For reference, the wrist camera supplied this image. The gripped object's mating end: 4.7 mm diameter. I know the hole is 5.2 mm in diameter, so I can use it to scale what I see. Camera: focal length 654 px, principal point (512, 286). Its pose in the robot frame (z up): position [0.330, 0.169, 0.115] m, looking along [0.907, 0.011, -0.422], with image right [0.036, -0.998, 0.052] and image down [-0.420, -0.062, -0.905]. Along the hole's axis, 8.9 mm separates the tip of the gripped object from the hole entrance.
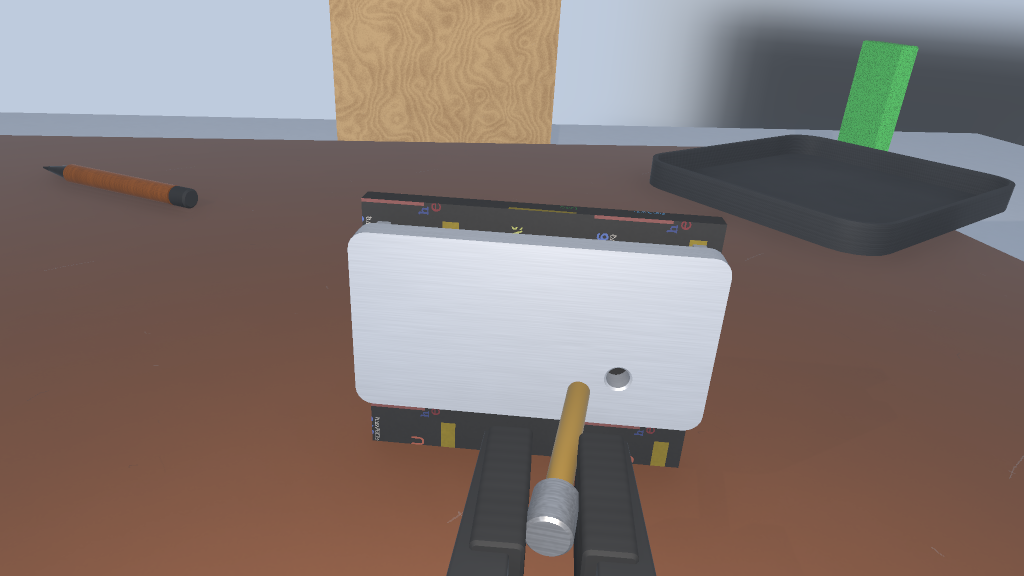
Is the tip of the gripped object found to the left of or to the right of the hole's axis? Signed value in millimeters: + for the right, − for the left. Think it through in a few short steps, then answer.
Tip at (578, 391), hole at (618, 379)
Gap along the axis ≈ 8.9 mm
Pushed straight in, it lands at (578, 368)
Its miss has a component of 39.1 px to the left
Scale that way ≈ 4.57 px/mm
Offset = 39.1 / 4.57 = 8.6 mm
Answer: -8.6
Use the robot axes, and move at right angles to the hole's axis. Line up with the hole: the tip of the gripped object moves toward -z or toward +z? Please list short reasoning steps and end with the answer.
Move to the right ≈ 8.6 mm, along [-0.04, -0.98, 0.18]
Move further from the camera ≈ 3.4 mm, along [-0.01, -0.18, -0.98]
z: 8.6 × 0.18 + 3.4 × -0.98 = -1.8 mm
Answer: -z
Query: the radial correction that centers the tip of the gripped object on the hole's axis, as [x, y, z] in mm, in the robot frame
[-0.3, -9.0, -1.9]
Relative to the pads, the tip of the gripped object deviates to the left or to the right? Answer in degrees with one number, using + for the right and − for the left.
8
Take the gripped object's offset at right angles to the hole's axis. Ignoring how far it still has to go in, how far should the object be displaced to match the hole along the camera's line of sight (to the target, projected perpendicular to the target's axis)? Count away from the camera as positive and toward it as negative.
+3.4 mm
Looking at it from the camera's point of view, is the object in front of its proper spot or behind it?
front
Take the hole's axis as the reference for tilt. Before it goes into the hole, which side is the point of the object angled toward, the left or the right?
It's angled toward the right.
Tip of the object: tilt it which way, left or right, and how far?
8° to the left
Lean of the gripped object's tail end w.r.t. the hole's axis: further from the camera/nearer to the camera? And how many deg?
Nearer, 1°
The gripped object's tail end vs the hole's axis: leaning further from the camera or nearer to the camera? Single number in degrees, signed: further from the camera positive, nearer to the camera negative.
-1
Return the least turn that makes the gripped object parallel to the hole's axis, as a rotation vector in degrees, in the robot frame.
[0, 0, 8]
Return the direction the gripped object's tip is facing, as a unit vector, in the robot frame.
[0.99, -0.17, 0.00]
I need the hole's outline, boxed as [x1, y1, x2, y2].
[606, 369, 630, 389]
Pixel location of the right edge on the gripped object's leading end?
(590, 391)
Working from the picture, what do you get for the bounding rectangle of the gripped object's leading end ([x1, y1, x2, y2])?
[567, 381, 590, 401]
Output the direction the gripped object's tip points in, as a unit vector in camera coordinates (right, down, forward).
[0.21, -0.40, 0.89]
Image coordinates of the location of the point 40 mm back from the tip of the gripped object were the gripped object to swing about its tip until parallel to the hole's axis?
(583, 538)
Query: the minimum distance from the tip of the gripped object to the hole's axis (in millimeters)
9.2 mm
